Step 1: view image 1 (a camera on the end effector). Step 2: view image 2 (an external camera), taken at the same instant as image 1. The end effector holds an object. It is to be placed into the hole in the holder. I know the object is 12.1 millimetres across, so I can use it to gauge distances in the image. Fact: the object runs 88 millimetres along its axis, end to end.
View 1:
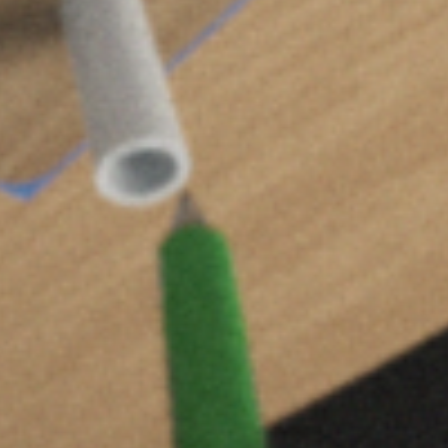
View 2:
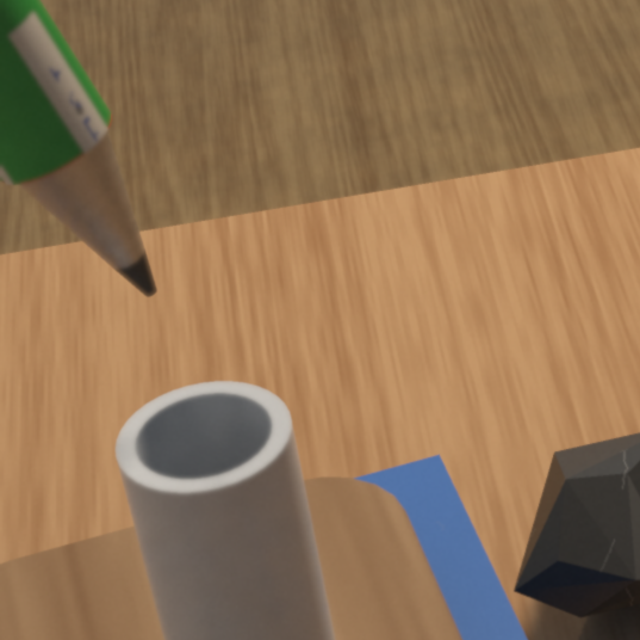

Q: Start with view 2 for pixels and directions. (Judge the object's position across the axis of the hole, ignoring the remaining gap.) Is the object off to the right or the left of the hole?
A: It's off to the left.

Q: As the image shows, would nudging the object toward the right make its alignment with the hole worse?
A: No

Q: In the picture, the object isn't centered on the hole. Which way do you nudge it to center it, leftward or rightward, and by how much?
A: Rightward, 1.8 mm

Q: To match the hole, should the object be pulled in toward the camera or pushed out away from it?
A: Pulled in

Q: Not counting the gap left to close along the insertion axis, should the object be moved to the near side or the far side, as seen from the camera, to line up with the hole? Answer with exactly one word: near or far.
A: near

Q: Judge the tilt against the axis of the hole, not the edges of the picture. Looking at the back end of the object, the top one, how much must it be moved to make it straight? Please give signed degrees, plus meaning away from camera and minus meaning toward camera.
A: -6°

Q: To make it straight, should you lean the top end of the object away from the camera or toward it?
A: toward

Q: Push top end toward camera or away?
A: toward

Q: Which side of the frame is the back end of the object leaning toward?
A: Left

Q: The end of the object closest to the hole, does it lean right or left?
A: It leans right.
